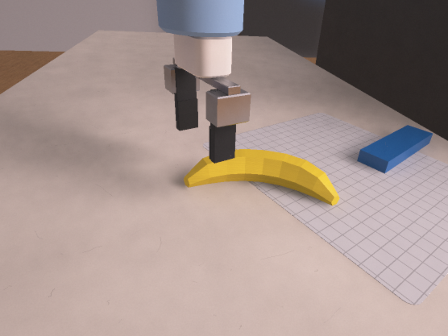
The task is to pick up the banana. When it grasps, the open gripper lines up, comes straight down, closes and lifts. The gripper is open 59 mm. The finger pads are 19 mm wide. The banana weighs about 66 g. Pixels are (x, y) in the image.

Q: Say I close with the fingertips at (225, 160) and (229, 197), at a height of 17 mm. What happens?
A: A finger hits the banana on the way in.
